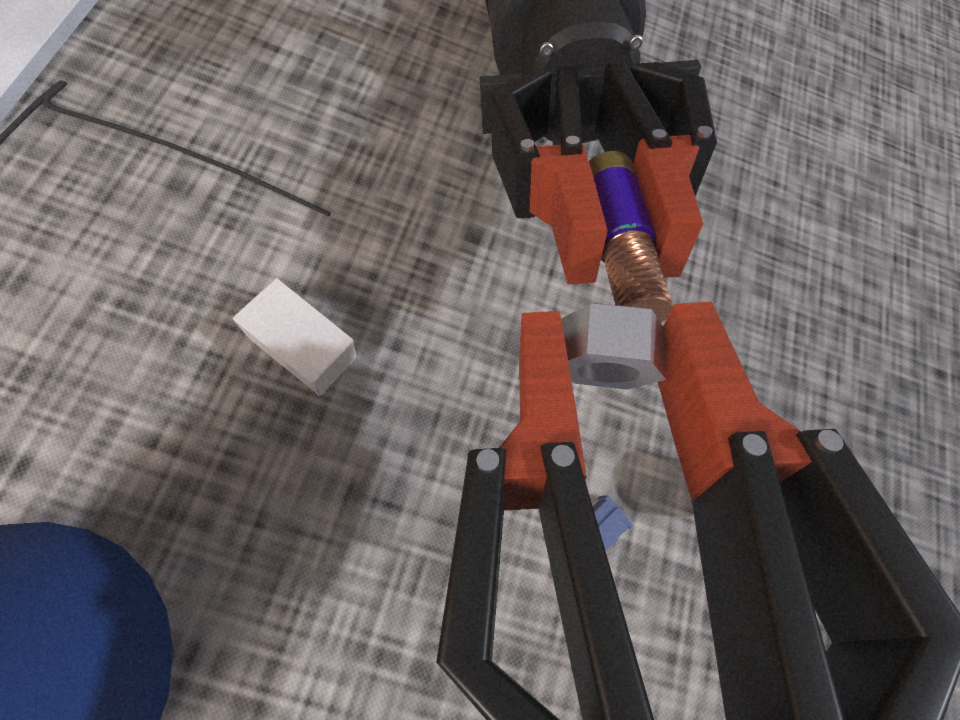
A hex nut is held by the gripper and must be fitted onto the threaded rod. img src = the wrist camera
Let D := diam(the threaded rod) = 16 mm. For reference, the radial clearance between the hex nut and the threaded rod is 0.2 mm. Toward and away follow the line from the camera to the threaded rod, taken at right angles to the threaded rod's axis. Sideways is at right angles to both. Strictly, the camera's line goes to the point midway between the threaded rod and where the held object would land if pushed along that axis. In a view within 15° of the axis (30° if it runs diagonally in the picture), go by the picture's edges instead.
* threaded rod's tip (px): [646, 314]
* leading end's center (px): [611, 325]
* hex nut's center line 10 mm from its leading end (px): [609, 360]
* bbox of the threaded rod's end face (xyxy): [620, 298, 671, 329]
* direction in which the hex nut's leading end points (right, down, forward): [0.14, -0.94, 0.32]
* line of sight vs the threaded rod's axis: 56°
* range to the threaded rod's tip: 15.0 cm
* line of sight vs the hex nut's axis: 66°
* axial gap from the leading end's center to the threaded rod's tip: 8 mm
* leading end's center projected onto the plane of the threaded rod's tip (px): [605, 302]
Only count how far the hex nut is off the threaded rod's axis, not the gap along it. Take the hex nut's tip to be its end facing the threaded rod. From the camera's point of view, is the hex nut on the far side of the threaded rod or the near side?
The near side
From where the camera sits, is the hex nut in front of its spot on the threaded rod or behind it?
in front
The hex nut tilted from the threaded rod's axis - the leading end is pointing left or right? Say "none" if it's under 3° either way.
right
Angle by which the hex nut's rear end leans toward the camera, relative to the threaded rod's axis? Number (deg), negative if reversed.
-9
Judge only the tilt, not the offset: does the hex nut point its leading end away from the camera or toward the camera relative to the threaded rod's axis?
toward
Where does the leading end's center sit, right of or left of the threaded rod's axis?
left
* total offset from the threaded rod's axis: 15 mm
